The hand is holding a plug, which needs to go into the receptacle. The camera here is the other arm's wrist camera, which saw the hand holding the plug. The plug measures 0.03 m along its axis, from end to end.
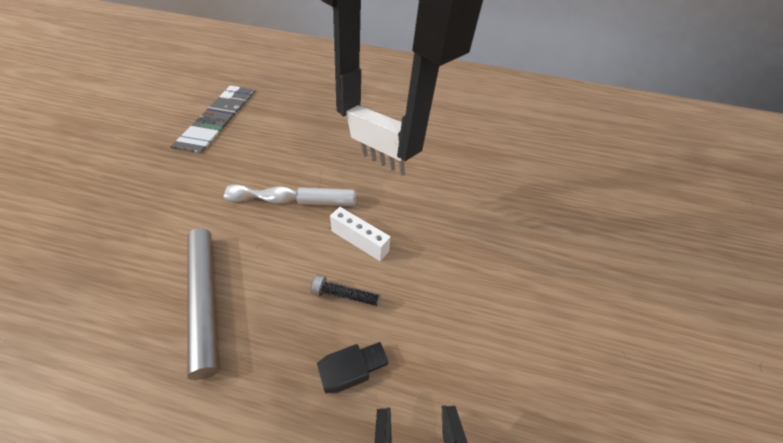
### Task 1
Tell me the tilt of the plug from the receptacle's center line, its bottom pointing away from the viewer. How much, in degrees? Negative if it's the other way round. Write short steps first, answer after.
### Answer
If it were straight, the plug would be seen about 49° from end-on
It's seen about 56° from end-on
Its top leans 56 - 49 = 7° away from the viewer, so its bottom points toward the viewer
Answer: -7

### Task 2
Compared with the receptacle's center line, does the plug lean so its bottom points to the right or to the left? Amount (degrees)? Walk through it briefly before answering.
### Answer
Bottom at x=383, y=164
20 mm back along its center line: x=378, y=134
If it were straight, that would be at x=384, y=136
The difference has a component of 5.6 px to the left
At about 1.82 px/mm, that's 5.6 / 1.82 = 3.1 mm
Its top leans asin(3.1 / 20) = 9° that way, so its bottom points to the right
Answer: 9 degrees right

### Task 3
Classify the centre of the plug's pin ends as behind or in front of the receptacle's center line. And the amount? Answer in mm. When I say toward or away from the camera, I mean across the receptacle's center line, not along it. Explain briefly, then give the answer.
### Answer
Bottom at x=383, y=164, receptacle at x=359, y=226
Gap along the axis ≈ 42.3 mm
Pushed straight in, it lands at x=380, y=212
Its miss has a component of 14.0 px away from the viewer
Scale that way ≈ 1.14 px/mm
Offset = 14.0 / 1.14 = 12.3 mm
Answer: 12.3 mm behind

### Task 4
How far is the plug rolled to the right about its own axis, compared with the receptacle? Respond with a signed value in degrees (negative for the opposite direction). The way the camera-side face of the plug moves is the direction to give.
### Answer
-10

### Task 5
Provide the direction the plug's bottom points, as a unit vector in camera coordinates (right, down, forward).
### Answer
[0.10, 0.72, 0.68]
